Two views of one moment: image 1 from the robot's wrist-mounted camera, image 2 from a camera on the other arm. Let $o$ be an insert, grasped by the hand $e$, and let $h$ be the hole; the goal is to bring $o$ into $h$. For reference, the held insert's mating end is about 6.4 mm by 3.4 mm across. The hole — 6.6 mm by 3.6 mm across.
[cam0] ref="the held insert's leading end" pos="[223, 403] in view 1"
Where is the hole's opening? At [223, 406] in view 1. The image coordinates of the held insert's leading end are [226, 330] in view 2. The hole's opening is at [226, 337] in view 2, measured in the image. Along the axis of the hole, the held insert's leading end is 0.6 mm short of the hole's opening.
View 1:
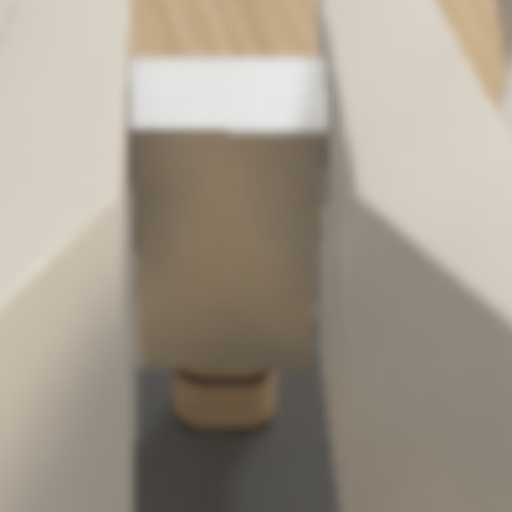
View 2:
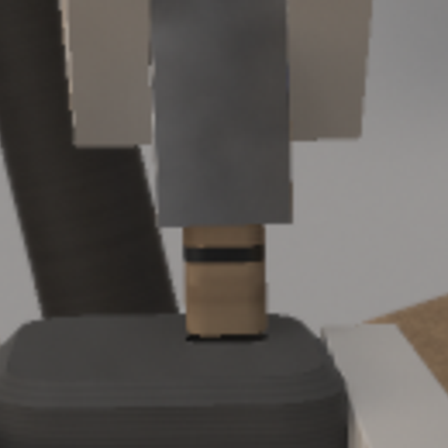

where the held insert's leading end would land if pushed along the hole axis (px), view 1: [223, 407]

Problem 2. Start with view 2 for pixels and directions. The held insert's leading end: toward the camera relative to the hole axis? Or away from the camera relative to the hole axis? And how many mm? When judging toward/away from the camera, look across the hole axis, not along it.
0 mm
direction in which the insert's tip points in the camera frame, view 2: [0.04, 1.00, 0.08]
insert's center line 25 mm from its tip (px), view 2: [216, 15]
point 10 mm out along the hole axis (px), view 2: [223, 212]
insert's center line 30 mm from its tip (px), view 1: [227, 141]

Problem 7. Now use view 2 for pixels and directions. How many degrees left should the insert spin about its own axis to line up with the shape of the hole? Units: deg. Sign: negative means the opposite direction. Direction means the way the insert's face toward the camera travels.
0.0

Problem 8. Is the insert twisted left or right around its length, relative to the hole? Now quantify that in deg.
0.0°
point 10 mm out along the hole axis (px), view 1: [224, 329]
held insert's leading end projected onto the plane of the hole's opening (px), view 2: [226, 337]

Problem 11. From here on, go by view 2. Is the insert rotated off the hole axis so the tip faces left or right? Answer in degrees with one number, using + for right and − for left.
0.2

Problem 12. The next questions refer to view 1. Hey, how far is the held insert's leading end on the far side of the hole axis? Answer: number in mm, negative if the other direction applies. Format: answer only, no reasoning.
0
